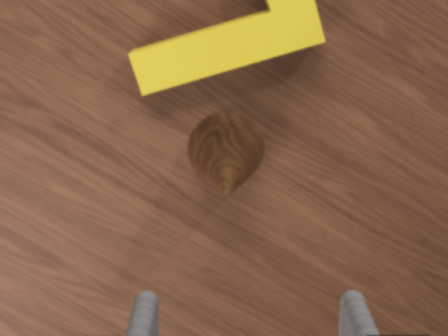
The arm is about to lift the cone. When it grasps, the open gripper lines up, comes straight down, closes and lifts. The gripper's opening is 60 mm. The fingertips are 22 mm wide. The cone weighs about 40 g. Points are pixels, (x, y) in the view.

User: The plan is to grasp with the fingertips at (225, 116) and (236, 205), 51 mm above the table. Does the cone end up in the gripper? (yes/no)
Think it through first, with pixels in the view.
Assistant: Way in: clear.
The fingers overlap it by 25 mm from their tips.
Width at the pads: 18 mm
Once gripped, the pads press on it about 20° from head-on.
Weight: about 40 g
Center of mass: (226, 158), 1 mm horizontally from the middle of where it's gripped
The pads can hold that.
Answer: yes
